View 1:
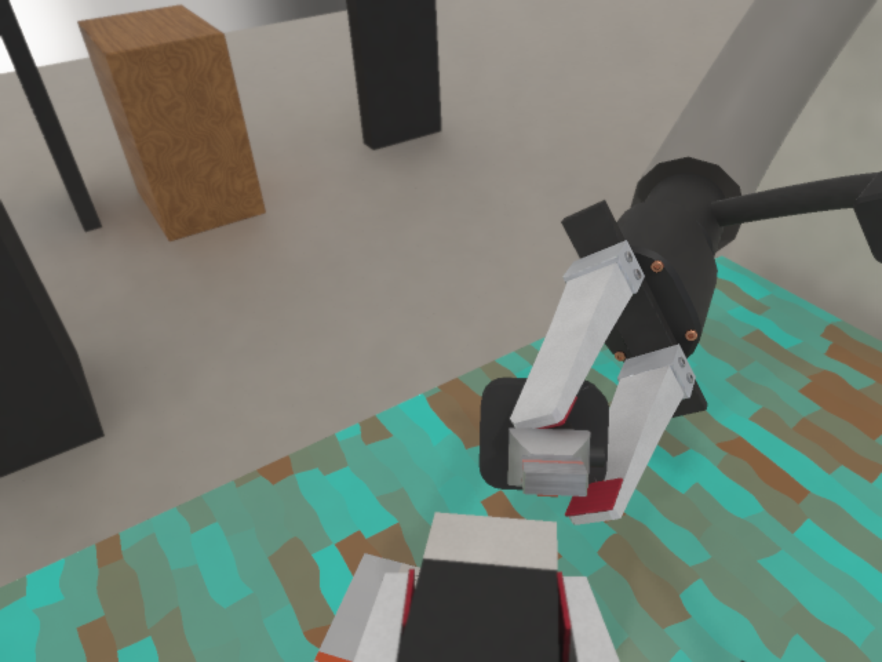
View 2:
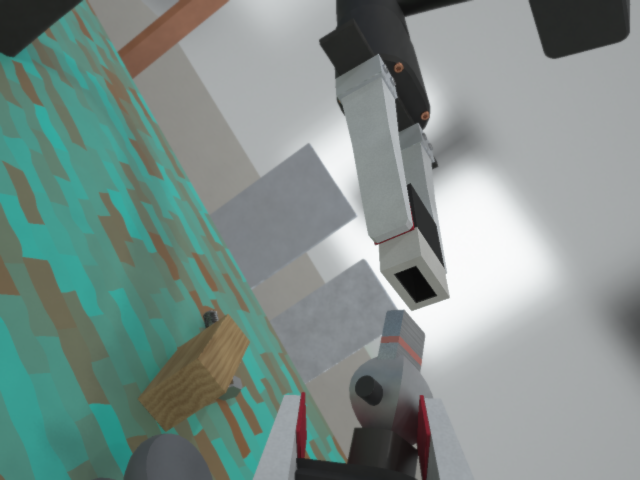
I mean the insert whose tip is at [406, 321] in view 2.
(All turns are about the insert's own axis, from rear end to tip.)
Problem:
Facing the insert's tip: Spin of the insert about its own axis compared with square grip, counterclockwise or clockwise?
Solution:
Clockwise
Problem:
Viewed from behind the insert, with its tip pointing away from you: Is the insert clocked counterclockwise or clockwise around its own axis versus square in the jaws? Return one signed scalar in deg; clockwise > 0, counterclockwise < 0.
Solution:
-31
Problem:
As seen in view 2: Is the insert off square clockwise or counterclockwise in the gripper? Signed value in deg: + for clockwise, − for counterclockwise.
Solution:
-31
